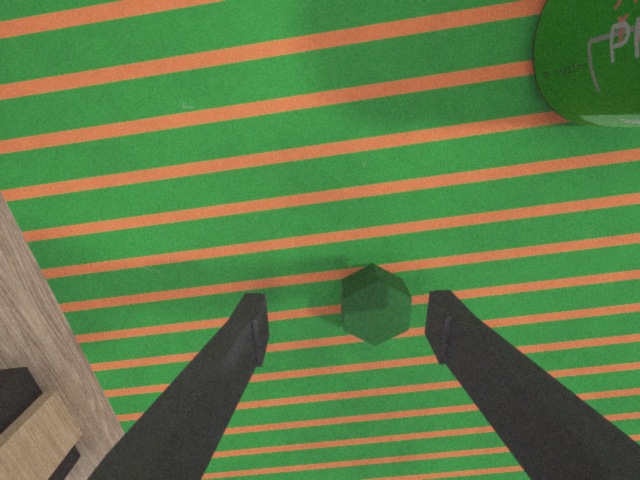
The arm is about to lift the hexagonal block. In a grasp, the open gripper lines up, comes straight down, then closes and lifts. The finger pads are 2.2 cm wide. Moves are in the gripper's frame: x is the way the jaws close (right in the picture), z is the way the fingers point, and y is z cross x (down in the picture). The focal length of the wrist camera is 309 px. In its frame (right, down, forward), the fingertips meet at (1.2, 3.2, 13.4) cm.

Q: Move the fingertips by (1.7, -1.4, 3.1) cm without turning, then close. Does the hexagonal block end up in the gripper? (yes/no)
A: no

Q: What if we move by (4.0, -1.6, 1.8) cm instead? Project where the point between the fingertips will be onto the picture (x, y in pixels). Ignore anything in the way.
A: (430, 260)

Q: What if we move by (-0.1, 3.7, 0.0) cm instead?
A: (344, 379)

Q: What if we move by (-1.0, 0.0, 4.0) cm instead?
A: (323, 272)

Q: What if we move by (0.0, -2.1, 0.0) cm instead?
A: (347, 271)
